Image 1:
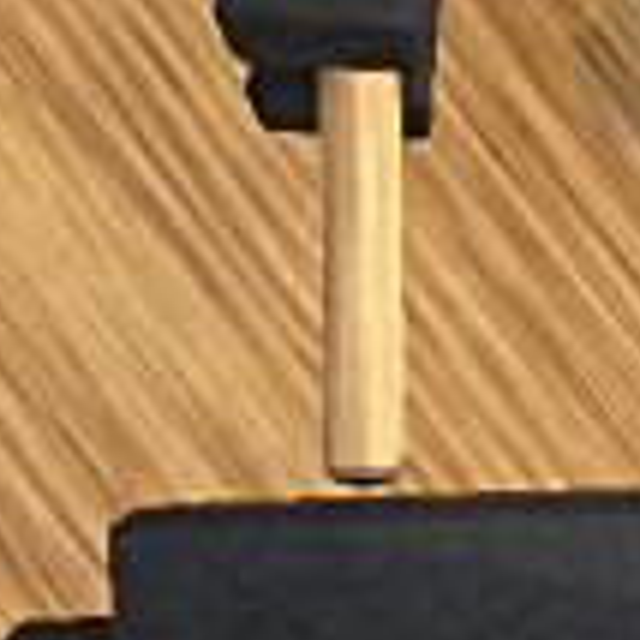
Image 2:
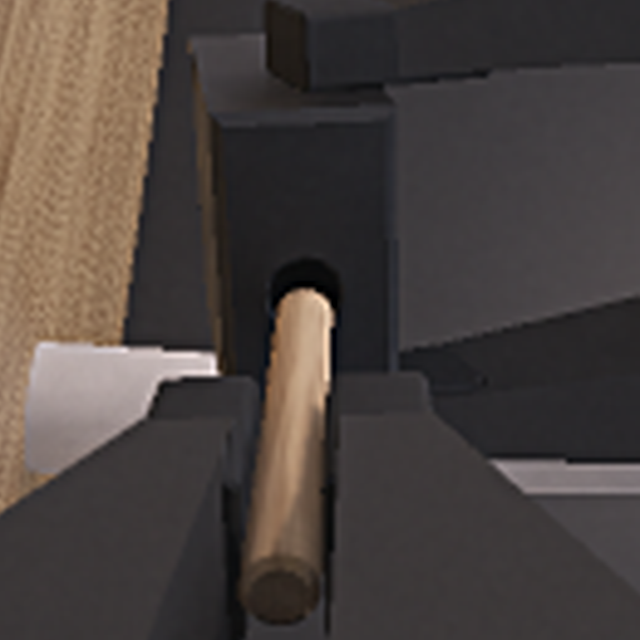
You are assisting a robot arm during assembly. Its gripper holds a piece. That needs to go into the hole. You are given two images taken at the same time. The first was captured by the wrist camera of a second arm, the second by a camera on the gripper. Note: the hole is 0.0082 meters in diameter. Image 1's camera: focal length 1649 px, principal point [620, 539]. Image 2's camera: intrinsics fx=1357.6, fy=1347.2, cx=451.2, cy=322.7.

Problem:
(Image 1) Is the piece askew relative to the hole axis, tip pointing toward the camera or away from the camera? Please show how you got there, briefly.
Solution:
If it were straight, the piece would be seen about 89° from end-on
It's seen about 97° from end-on
Its back end leans 97 - 89 = 8° away from the camera, so its tip points toward the camera
So: toward
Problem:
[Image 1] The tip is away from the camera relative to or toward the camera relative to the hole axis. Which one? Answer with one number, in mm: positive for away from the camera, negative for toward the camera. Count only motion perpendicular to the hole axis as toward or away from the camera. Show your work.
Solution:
Image 1: tip at [364, 482], hole at [386, 497]
Image 2: tip at [304, 312], hole at [304, 294]
Let g be the gap along the axis, d the offset away from image 1's camera, and s the offset to the right in image 1
s ≈ -1.6 mm
In image 1 it looks 1.2 mm out along the axis: 1.0 g + 0.03 d = 1.2
In image 2 it looks -0.7 mm across the axis (right is positive): -0.98 d + 0.21 s = -0.7
Solving: g = 1.2 mm, d = 0.4 mm
So: 0.4
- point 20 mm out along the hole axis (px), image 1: [376, 235]
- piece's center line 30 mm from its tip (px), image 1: [359, 103]
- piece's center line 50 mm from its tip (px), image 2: [286, 522]
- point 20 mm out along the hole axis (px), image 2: [327, 360]
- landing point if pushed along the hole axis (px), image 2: [303, 308]
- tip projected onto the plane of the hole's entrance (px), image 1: [365, 498]
